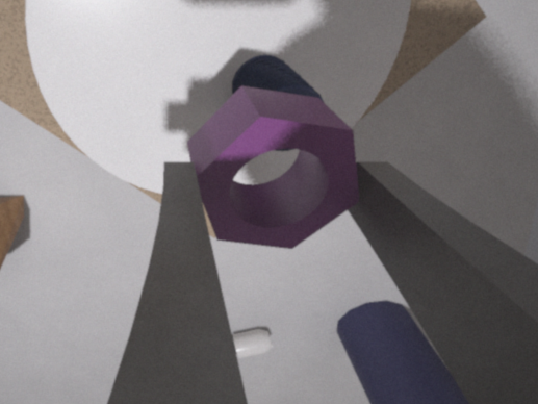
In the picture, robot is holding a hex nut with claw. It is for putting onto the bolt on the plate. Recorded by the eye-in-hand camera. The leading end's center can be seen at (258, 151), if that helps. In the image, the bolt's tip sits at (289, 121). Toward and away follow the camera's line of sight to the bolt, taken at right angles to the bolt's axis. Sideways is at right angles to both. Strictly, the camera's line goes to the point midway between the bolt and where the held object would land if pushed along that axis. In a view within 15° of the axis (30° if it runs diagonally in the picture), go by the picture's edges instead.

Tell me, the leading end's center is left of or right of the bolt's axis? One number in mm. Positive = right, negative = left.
-10.5

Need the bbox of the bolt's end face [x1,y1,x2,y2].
[255, 88, 324, 150]

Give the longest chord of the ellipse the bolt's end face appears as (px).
73 px

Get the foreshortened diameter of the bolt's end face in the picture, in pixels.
57 px

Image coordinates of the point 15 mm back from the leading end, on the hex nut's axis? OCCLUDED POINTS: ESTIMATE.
(275, 185)

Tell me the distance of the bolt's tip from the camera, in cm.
10.2 cm

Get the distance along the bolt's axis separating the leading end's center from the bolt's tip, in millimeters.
8.3 mm

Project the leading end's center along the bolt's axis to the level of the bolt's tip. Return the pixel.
(250, 135)
